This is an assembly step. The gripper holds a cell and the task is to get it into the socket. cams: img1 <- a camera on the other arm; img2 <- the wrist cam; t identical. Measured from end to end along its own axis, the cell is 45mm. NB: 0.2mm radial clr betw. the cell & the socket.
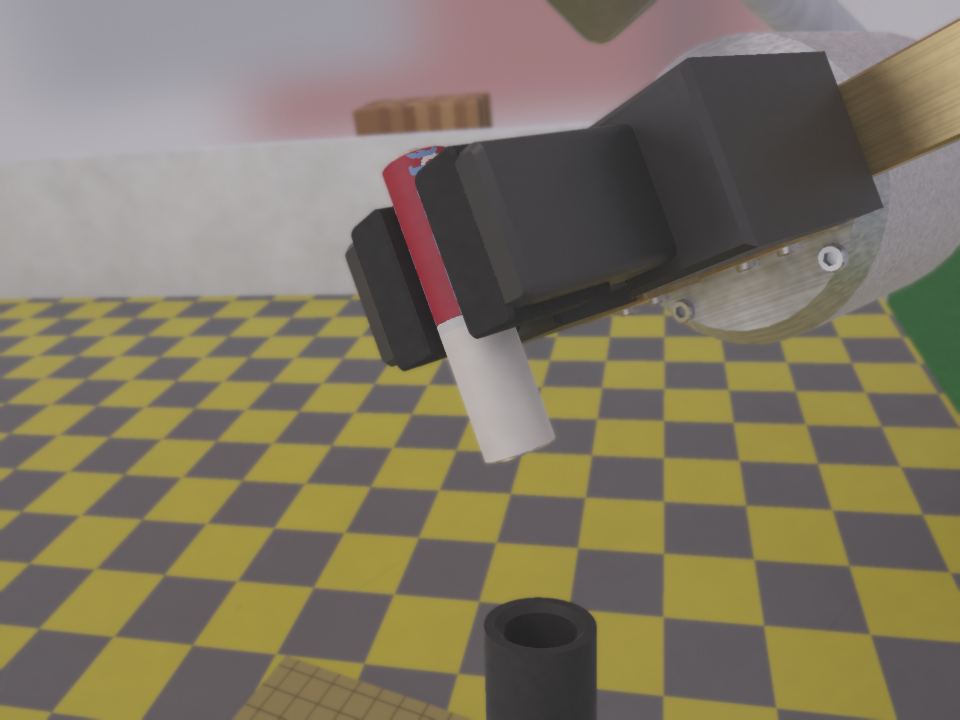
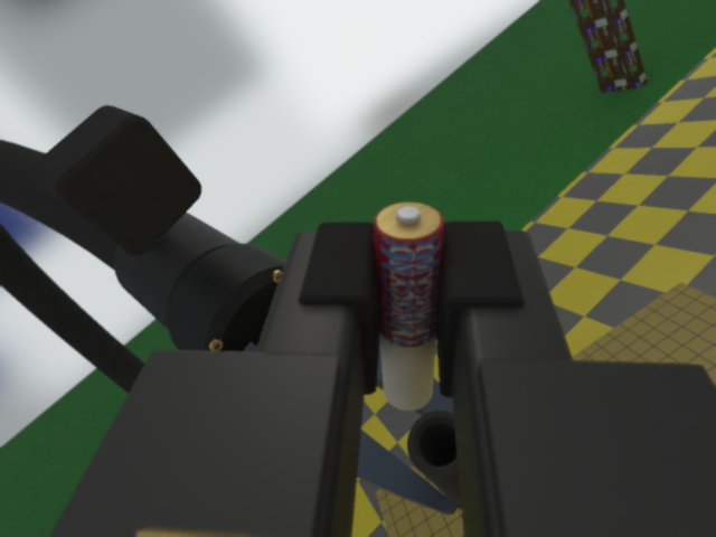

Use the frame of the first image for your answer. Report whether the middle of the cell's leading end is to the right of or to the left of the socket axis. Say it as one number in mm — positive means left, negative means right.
2.4

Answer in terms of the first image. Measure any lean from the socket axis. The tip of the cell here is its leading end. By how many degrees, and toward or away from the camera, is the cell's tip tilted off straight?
10 degrees, toward the camera.

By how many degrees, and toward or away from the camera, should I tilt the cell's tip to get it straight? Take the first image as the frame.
10 degrees, away from the camera.
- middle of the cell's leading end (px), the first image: (521, 452)
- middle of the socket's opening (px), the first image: (540, 623)
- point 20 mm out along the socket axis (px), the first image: (538, 493)
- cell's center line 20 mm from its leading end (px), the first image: (473, 318)
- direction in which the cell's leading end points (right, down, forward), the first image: [0.34, 0.94, -0.03]
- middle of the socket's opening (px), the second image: (438, 442)
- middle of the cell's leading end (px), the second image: (407, 389)
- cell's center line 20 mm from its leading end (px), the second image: (408, 327)
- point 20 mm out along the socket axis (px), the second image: (411, 411)
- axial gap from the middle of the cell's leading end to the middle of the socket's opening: 26.2 mm
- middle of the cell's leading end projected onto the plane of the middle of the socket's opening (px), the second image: (442, 433)
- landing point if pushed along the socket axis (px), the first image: (523, 624)
